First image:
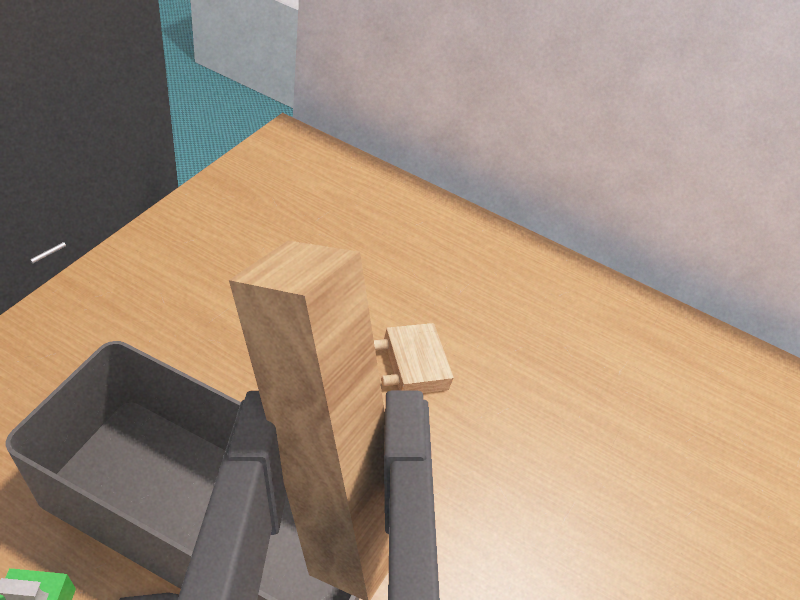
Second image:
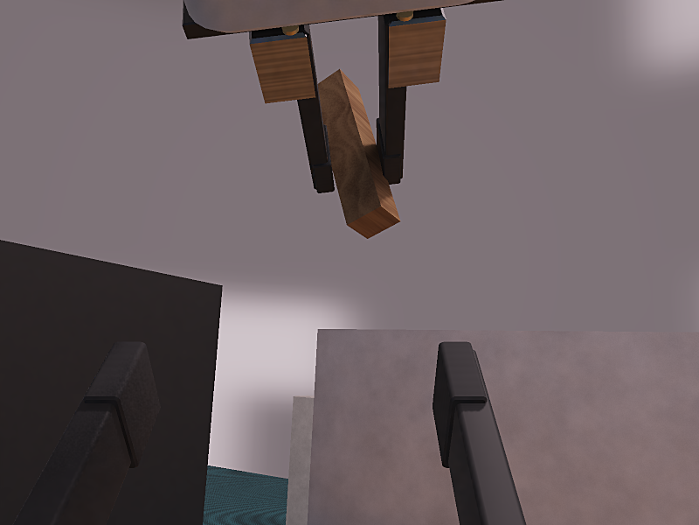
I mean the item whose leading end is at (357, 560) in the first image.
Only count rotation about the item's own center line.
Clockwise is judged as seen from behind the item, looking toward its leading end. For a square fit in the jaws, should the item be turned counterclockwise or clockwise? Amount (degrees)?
30 deg counterclockwise
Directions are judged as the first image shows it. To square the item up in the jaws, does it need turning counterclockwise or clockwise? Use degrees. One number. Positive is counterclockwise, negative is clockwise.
30
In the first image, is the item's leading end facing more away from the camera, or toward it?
Away
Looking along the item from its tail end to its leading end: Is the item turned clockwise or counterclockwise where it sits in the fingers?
Clockwise
